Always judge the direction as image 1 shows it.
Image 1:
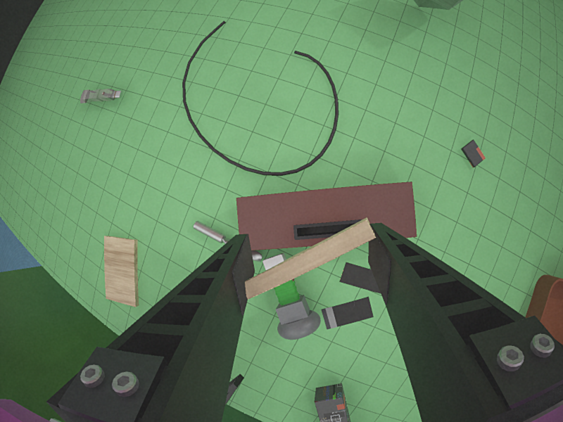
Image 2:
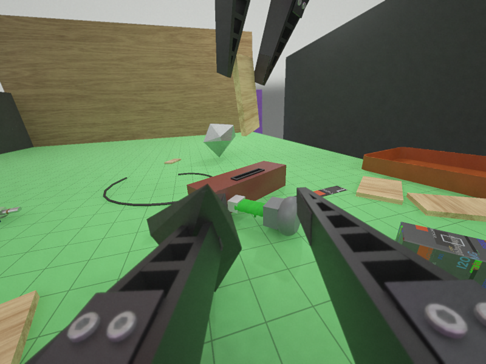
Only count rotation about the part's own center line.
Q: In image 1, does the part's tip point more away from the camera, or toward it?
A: Away

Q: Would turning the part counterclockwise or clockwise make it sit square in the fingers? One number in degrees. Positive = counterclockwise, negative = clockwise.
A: -23.2
